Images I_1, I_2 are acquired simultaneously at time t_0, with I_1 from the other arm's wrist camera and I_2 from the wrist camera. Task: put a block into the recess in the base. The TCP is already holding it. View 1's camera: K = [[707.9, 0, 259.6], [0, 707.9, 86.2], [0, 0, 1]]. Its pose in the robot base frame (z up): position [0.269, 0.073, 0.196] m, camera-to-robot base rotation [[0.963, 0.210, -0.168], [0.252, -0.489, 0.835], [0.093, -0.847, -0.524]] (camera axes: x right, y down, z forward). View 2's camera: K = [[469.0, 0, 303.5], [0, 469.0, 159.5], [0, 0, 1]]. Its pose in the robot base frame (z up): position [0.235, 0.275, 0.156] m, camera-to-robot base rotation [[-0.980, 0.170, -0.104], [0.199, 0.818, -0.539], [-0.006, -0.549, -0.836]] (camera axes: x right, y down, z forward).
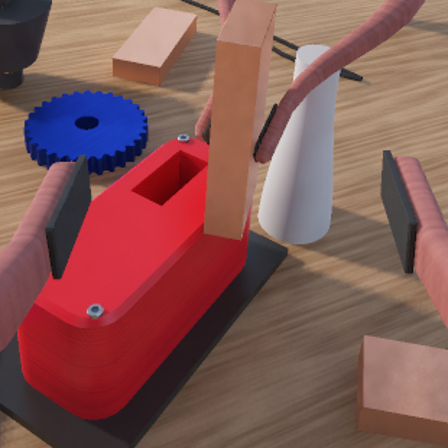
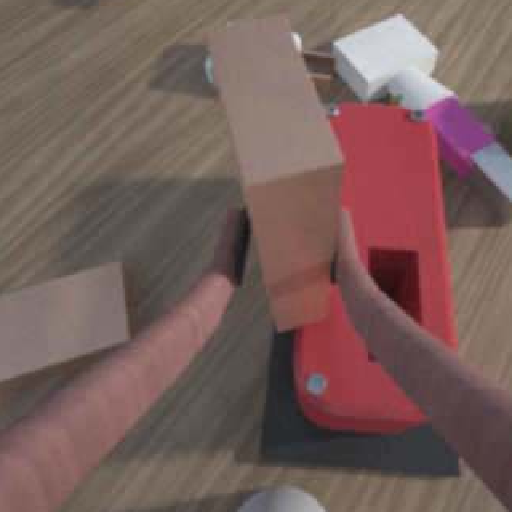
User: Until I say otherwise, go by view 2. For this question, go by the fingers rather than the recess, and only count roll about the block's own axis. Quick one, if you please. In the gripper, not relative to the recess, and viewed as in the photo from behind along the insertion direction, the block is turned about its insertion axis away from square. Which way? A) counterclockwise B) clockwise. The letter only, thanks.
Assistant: A
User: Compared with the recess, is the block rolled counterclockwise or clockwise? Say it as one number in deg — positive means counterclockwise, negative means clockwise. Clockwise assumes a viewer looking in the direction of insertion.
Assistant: 21
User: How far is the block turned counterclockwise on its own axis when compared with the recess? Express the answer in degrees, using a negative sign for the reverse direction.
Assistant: 21
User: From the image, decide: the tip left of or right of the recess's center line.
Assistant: Left
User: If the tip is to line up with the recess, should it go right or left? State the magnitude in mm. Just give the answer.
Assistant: Right, 26 mm
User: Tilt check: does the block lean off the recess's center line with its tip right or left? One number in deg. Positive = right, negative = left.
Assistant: 0
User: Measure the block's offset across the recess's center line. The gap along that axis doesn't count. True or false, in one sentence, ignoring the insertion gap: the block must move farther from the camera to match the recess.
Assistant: False, it must not move farther from the camera.
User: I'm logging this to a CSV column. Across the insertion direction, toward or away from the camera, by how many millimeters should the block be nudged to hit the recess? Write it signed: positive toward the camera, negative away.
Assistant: 1
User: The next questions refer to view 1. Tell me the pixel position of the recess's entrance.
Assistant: (171, 176)
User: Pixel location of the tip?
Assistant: (230, 208)
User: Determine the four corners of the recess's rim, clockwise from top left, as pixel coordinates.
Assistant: (130, 190), (180, 149), (209, 163), (161, 206)
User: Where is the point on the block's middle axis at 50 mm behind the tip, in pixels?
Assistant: (244, 69)
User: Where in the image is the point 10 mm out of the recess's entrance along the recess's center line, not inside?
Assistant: (172, 152)
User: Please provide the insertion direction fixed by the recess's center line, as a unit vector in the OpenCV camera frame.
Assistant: [-0.09, 0.85, 0.52]
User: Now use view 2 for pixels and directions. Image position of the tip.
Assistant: (286, 272)
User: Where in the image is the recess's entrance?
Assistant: (394, 302)
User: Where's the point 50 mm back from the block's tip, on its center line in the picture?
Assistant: (274, 155)
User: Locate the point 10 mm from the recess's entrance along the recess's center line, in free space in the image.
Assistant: (401, 288)
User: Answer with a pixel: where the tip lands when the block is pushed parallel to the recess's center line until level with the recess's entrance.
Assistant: (287, 276)
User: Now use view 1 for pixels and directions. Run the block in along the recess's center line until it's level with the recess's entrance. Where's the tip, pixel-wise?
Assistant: (230, 215)
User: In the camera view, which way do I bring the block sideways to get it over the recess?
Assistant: To the left
